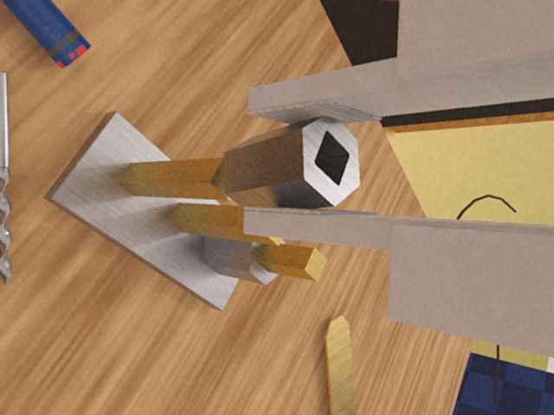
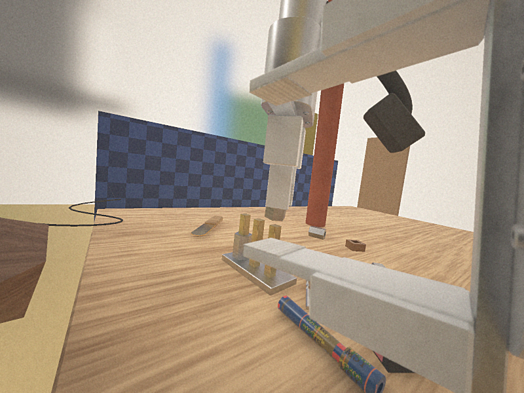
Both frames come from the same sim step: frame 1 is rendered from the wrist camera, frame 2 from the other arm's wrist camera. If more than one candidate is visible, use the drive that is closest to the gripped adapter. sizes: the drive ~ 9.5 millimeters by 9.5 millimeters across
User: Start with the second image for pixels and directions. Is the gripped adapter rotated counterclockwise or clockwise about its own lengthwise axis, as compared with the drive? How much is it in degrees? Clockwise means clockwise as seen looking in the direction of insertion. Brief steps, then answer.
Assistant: Across its leading end, its midline runs from [267, 213] to [282, 221]
Matched to the drive, that would run from [268, 213] to [281, 221]
So it's rolled about 2° counterclockwise
Final answer: Counterclockwise, 2°
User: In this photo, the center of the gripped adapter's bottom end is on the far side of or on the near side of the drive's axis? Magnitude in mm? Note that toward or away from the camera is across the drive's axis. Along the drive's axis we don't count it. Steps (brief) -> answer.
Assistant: The second image: leading end at [274, 217], drive at [275, 225]
The first image: leading end at [252, 176], drive at [227, 179]
Let g be the gap along the axis, d the offset away from the second image's camera, and s the offset to the right in the second image
s ≈ -1.9 mm
In the second image it looks 8.2 mm out along the axis: 0.97 g + 0.24 d = 8.2
In the first image it looks -0.7 mm across the axis (down is positive): 0.99 d + 0.1 s = -0.7
Solving: g = 8.6 mm, d = -0.5 mm
Final answer: Near side, 0.5 mm
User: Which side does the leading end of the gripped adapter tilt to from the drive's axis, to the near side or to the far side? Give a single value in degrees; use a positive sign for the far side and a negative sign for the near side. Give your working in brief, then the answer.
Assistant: If it were straight, the gripped adapter would be seen about 78° from end-on
It's seen about 70° from end-on
Its back end leans 78 - 70 = 8° to the near side, so its leading end points to the far side
Final answer: 8
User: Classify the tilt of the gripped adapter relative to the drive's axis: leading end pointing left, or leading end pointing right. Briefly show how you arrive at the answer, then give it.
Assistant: Leading end at [274, 217]
10 mm back along its center line: [276, 208]
If it were straight, that would be at [275, 208]
The difference has a component of 0.5 px right
At about 0.96 px/mm, that's 0.5 / 0.96 = 0.5 mm
Its back end leans asin(0.5 / 10) = 3° that way, so its leading end points left
Final answer: Left
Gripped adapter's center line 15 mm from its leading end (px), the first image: [288, 168]
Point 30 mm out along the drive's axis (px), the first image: [306, 178]
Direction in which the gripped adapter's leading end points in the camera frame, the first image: [-0.68, 0.09, 0.73]
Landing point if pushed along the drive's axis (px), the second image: [273, 225]
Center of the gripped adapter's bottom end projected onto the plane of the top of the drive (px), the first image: [232, 176]
